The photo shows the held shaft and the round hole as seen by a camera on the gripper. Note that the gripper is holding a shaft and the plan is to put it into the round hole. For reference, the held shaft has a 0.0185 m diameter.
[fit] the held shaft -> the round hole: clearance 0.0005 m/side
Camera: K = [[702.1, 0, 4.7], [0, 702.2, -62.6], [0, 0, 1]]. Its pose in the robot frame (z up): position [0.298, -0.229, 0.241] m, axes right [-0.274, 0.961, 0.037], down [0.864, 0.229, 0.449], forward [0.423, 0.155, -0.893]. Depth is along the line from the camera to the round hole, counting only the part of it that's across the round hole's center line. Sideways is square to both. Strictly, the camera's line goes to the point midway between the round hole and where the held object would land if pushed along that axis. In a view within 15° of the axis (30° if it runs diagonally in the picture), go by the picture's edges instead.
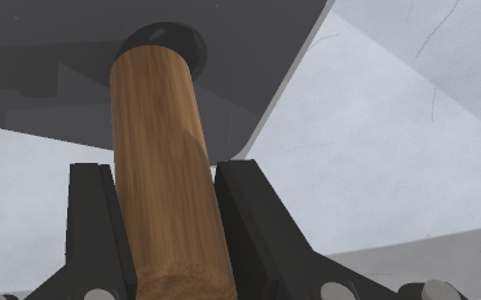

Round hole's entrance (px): (161, 59)
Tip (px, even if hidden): (149, 73)
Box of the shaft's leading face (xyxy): [116, 46, 182, 99]
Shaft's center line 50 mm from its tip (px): (172, 252)
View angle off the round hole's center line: 39°
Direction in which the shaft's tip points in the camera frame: [0.10, -0.45, 0.89]
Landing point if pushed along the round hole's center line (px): (148, 70)
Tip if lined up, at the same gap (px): (162, 62)

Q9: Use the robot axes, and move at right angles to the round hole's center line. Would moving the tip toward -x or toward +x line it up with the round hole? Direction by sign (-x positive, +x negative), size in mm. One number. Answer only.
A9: 3.8

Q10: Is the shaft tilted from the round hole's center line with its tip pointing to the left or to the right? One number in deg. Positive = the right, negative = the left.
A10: 7

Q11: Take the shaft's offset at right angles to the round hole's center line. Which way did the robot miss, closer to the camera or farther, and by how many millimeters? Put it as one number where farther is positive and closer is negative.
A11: +1.8 mm

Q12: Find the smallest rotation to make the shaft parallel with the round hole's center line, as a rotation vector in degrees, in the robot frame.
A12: [-8, -2, 0]

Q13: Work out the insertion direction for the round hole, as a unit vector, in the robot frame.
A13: [0.00, 0.00, -1.00]

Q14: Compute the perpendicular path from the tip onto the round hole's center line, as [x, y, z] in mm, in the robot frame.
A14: [-3.8, 1.9, 0.0]
